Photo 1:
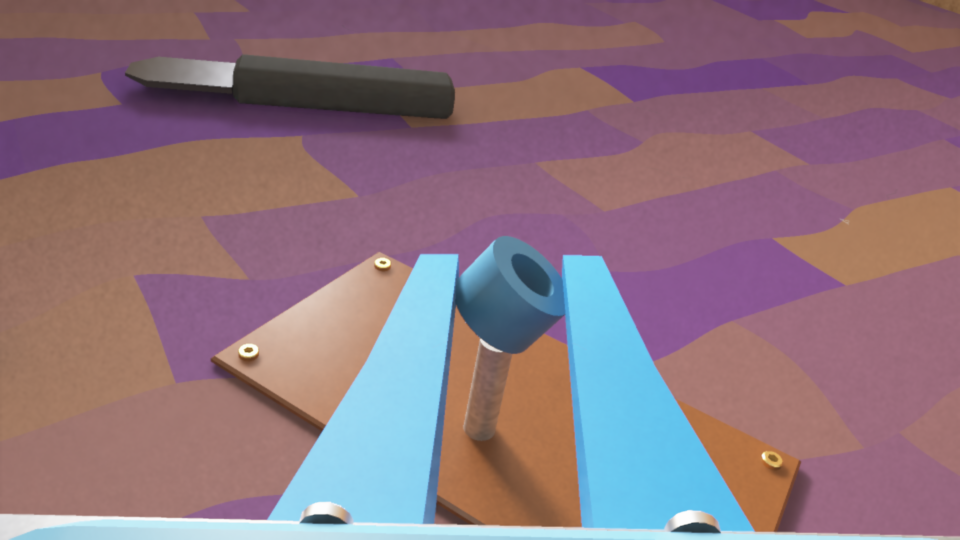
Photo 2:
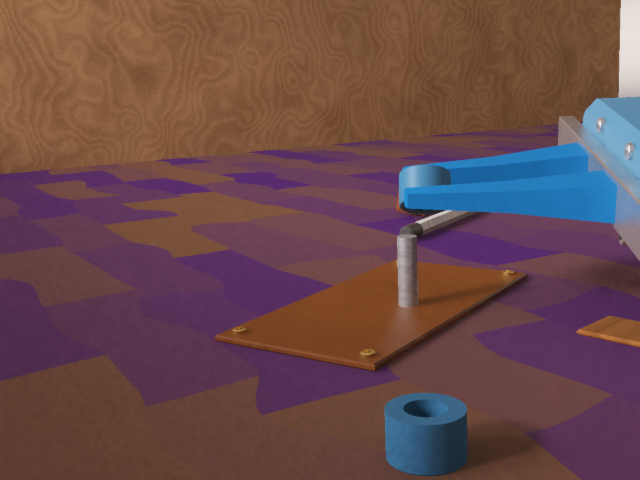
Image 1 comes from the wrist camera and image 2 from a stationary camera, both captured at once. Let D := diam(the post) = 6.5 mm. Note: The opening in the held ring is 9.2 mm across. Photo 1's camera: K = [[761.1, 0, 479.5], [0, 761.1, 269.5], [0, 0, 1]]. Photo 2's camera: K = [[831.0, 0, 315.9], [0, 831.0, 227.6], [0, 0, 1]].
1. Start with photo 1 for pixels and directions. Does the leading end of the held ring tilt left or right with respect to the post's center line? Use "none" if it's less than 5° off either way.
left
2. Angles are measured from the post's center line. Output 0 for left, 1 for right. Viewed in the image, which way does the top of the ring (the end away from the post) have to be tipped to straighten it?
0
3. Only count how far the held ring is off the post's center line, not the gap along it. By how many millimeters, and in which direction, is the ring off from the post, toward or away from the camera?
6.3 mm toward the camera
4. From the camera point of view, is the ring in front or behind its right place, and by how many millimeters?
In front, 6.3 mm
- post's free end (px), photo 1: (497, 340)
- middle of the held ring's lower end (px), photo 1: (491, 314)
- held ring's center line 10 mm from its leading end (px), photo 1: (529, 278)
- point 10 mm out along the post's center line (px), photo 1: (506, 297)
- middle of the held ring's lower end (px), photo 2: (425, 206)
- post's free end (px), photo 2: (406, 236)
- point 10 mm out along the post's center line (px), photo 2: (406, 206)
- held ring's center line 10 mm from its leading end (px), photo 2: (424, 177)
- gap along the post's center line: 10.3 mm
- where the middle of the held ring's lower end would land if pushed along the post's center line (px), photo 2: (425, 237)
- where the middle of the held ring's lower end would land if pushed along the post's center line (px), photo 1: (482, 359)
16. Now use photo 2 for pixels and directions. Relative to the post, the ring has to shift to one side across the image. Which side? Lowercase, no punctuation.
left
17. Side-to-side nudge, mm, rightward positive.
-6.2 mm
